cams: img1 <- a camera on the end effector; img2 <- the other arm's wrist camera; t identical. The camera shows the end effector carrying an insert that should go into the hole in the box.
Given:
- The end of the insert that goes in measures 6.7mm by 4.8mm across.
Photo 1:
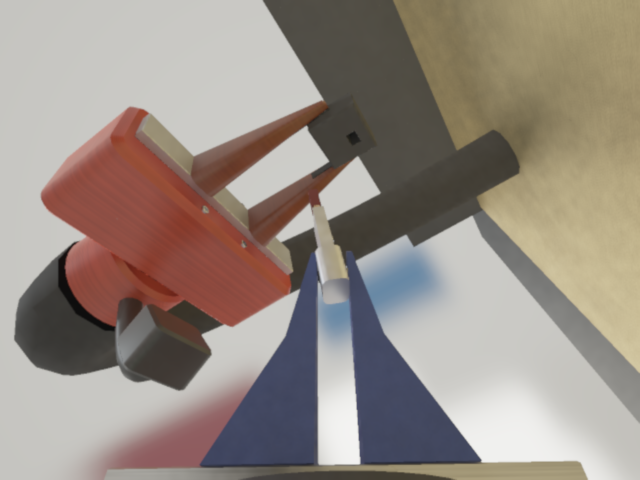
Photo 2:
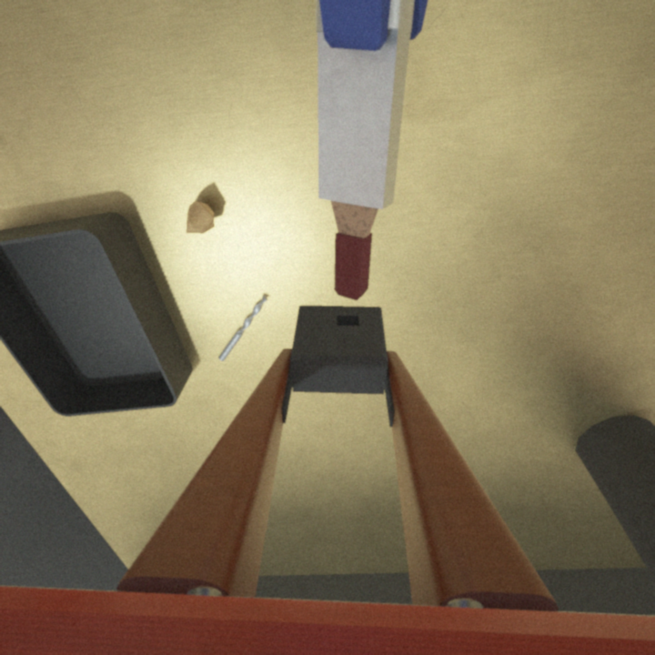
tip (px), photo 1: [312, 193]
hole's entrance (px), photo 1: [353, 138]
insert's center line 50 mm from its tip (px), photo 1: [328, 258]
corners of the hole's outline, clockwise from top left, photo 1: [345, 136], [354, 130], [361, 141], [352, 146]
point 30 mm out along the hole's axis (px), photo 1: [361, 167]
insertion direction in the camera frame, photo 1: [-0.07, -0.69, 0.72]
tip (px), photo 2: [351, 294]
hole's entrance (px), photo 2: [347, 320]
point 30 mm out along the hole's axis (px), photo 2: [350, 240]
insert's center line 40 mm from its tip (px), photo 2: [360, 100]
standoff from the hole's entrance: 30.1 mm
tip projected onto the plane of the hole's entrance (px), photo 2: [347, 381]
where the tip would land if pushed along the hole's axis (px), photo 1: [310, 163]
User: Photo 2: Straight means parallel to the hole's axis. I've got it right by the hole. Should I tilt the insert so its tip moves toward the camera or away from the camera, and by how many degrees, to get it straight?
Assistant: Tip away from the camera, 5°
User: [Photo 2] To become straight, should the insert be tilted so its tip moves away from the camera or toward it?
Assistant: It should be tilted so its tip moves away from the camera.
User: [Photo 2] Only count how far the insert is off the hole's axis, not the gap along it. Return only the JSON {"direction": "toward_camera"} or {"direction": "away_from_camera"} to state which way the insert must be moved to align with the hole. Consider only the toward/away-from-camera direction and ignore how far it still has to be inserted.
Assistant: {"direction": "away_from_camera"}
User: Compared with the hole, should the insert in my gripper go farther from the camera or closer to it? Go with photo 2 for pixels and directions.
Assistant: It should go farther from the camera.
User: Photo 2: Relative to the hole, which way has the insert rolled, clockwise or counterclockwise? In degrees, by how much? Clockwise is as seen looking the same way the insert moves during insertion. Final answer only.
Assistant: clockwise, 29°
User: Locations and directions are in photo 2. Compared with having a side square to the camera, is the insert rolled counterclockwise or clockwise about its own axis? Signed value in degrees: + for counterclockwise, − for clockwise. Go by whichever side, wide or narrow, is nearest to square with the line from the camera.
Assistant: -27
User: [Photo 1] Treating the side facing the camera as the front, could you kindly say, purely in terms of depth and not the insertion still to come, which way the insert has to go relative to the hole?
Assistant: Toward the front
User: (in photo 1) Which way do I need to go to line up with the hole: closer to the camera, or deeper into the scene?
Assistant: Closer to the camera.
